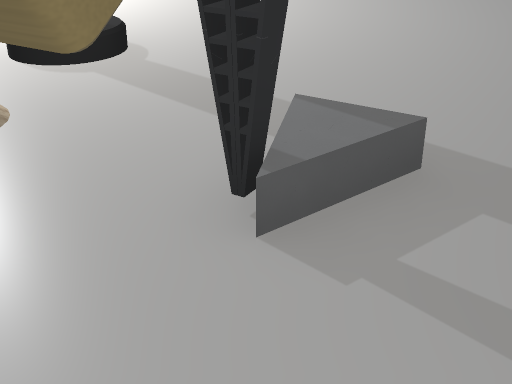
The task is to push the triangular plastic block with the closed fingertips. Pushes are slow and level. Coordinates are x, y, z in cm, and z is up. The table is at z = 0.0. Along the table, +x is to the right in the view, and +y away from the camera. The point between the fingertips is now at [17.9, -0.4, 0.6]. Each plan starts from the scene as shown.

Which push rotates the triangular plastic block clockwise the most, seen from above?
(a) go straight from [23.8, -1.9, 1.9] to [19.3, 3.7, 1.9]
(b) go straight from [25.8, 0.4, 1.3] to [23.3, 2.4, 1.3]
(a)

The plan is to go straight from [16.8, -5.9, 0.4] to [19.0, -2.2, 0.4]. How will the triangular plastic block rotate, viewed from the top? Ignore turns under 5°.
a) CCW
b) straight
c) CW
b

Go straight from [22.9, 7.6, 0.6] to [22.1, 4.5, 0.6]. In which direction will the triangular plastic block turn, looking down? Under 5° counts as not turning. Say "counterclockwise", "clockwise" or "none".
none

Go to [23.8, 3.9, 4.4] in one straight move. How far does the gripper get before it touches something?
About 0.4 cm
